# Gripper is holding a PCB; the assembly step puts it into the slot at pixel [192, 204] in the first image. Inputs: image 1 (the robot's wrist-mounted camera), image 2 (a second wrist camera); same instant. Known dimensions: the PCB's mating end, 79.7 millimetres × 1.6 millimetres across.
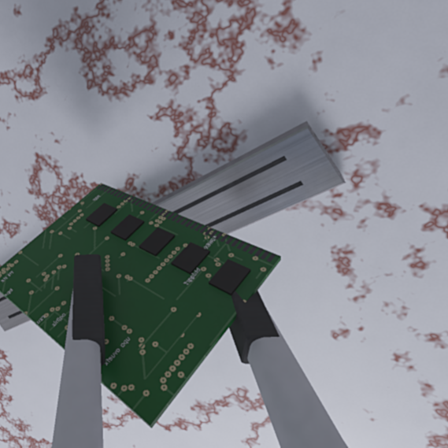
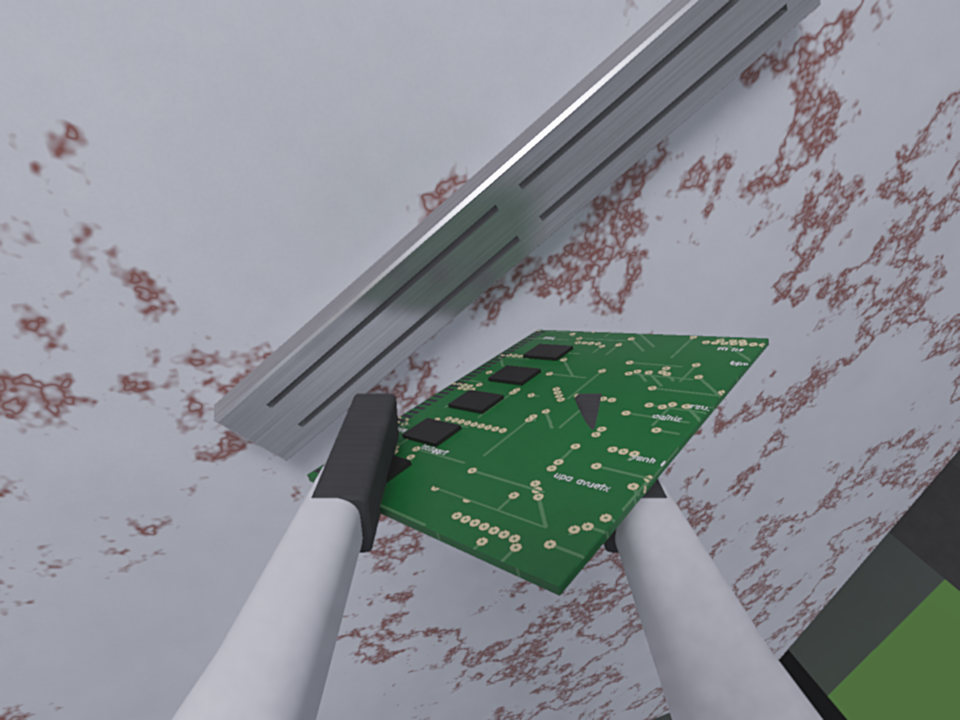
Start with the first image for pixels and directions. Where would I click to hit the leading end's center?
(175, 214)
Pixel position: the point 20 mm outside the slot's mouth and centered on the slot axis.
(184, 224)
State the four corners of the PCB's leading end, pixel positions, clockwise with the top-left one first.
(104, 183), (275, 253), (275, 256), (105, 186)
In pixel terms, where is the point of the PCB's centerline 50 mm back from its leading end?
(81, 307)
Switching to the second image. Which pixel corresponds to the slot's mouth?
(406, 334)
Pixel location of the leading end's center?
(443, 391)
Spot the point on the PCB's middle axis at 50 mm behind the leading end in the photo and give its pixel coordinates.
(622, 421)
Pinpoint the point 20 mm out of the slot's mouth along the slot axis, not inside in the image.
(427, 375)
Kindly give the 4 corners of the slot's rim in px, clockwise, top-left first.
(301, 421), (512, 239), (516, 243), (306, 424)
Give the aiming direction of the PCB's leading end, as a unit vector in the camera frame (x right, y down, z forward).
[-0.71, -0.07, 0.70]
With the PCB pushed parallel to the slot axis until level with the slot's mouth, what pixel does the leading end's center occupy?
(419, 346)
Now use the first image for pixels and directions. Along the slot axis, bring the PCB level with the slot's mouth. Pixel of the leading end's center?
(184, 192)
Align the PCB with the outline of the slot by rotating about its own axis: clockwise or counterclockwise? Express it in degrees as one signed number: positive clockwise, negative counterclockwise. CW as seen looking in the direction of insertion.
-32.1
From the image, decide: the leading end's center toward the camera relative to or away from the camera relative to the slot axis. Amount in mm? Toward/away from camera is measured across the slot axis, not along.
toward, 3.5 mm
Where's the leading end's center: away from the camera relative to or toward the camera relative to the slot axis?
toward
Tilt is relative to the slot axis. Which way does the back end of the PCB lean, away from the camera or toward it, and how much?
Away from the camera, 29.6 degrees.
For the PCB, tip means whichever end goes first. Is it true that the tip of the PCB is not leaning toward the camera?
No
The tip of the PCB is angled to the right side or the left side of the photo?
It is angled to the right side.
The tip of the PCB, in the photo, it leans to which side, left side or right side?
right
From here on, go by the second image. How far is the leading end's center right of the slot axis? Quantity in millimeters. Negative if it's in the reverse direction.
1.6
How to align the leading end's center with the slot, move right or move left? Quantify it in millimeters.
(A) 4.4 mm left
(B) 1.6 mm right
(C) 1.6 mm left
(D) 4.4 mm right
C
